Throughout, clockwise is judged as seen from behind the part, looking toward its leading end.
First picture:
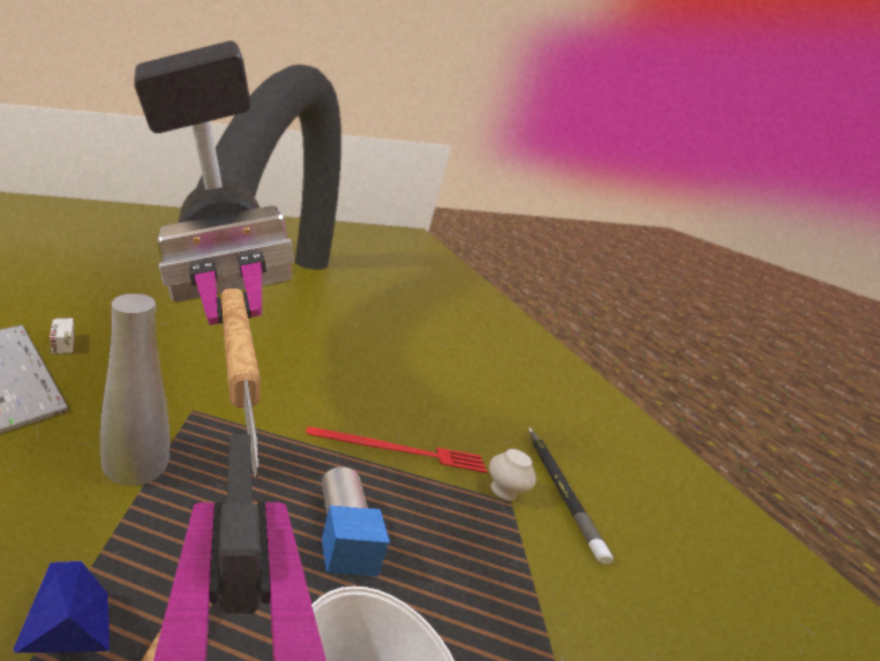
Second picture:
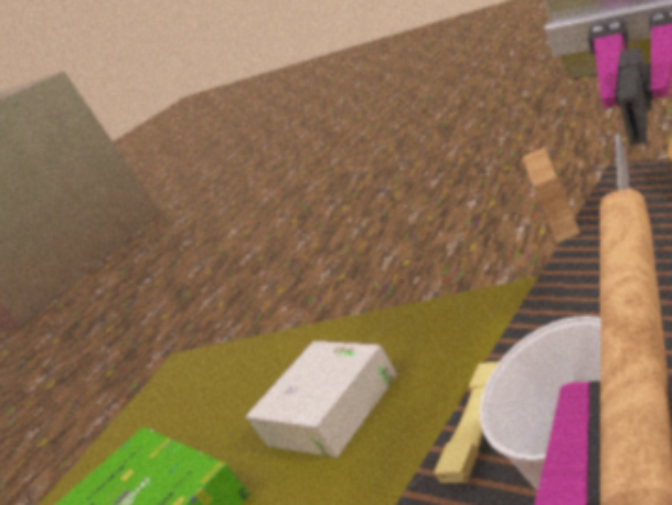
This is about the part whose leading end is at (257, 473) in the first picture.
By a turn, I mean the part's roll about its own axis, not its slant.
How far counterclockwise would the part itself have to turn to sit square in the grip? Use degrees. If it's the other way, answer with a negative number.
-10
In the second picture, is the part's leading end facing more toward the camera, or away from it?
away
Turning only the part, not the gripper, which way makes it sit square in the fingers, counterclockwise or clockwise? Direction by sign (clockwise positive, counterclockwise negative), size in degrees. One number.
10
